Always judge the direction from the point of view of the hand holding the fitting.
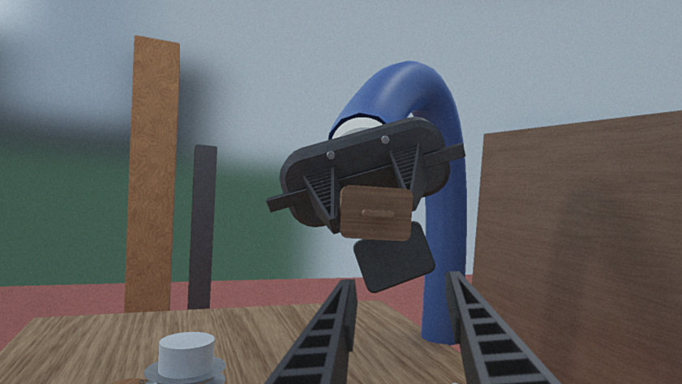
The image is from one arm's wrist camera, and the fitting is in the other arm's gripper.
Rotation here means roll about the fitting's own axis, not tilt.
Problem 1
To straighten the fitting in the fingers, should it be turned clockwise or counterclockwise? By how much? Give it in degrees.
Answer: clockwise, 20°
